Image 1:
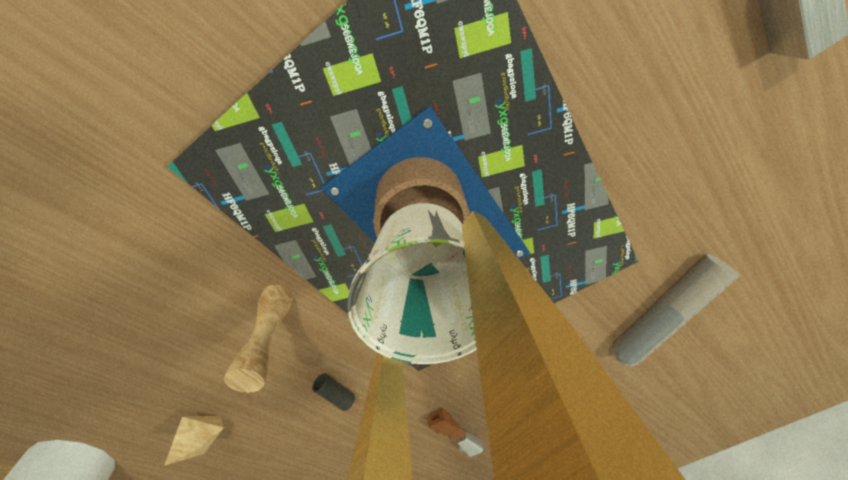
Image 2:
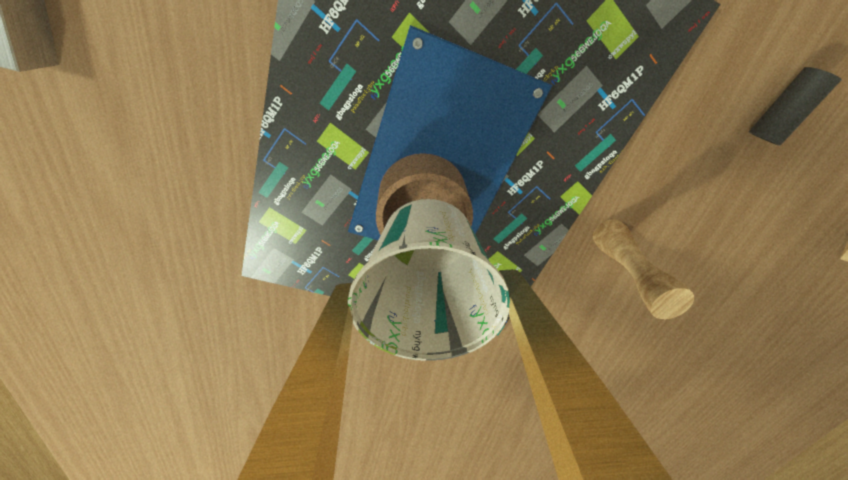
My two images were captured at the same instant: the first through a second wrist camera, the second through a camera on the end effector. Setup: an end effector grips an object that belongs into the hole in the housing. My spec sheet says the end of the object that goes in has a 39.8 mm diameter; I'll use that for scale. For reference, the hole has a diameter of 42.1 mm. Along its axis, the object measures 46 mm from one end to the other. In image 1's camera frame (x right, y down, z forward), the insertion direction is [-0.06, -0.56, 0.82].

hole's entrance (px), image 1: [422, 223]
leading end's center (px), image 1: [422, 242]
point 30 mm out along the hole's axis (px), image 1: [426, 259]
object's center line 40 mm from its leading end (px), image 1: [428, 297]
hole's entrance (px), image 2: [424, 218]
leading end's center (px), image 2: [427, 237]
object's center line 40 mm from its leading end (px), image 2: [428, 298]
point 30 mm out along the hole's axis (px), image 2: [428, 253]
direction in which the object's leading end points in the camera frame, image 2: [0.00, -0.58, 0.82]
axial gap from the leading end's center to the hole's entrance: 16.2 mm
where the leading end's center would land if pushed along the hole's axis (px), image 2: [426, 219]
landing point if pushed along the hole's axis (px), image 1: [420, 223]
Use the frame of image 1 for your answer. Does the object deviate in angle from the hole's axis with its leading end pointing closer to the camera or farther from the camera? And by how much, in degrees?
farther, 4 degrees
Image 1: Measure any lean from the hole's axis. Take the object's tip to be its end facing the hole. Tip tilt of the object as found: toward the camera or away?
As found, the tip is tilted 4° away from the camera.
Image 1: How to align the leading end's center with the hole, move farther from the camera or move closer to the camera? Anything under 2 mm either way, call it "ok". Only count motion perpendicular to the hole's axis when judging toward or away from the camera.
ok
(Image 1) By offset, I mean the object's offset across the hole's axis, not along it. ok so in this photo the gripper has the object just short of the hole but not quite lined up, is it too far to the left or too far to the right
too far to the left
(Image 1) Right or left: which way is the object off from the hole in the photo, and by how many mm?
Left, 0.8 mm
